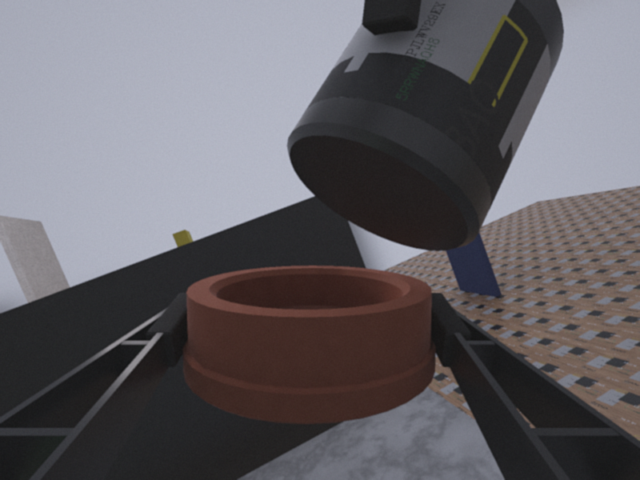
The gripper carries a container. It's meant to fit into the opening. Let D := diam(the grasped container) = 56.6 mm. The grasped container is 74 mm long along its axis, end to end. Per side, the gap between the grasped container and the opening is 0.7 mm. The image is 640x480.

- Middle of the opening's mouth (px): (310, 283)
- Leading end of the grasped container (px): (372, 200)
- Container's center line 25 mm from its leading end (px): (411, 130)
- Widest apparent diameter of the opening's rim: 186 px
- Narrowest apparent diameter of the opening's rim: 38 px
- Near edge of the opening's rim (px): (300, 307)
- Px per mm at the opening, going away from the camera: 0.7
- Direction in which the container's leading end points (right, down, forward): [-0.49, 0.84, -0.23]
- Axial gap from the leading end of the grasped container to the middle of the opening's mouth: 25.8 mm
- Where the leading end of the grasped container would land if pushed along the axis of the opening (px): (371, 293)

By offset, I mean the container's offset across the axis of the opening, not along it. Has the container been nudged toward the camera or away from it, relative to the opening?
Toward it

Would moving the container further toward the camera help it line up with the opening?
No

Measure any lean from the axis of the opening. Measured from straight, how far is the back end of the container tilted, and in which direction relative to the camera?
21°, away from the camera

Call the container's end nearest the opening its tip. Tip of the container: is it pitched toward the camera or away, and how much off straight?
Toward, 21°

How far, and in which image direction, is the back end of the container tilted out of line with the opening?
28° to the right
